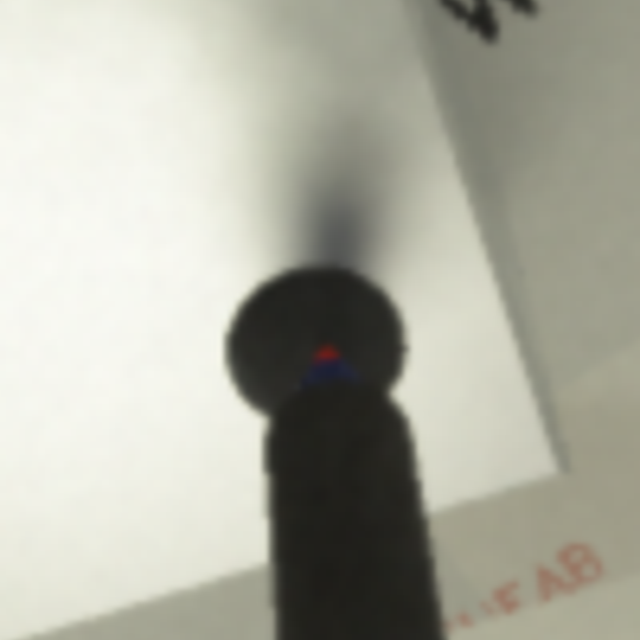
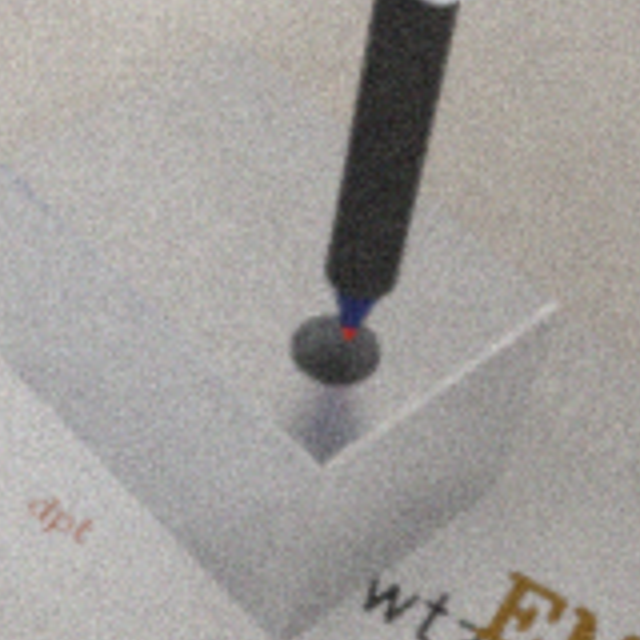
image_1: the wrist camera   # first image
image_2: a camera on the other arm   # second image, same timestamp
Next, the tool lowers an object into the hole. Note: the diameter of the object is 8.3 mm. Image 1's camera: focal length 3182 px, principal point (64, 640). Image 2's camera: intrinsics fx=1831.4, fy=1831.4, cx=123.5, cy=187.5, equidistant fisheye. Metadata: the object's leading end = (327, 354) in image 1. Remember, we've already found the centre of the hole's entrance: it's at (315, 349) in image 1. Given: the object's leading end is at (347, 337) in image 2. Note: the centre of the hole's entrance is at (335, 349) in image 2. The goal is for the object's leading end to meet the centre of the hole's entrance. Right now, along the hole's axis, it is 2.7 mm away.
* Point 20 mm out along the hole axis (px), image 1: (333, 513)
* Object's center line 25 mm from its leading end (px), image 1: (352, 568)
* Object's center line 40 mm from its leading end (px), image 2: (399, 86)
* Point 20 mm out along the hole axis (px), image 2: (358, 235)
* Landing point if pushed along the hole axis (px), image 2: (344, 351)
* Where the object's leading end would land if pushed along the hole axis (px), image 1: (325, 334)
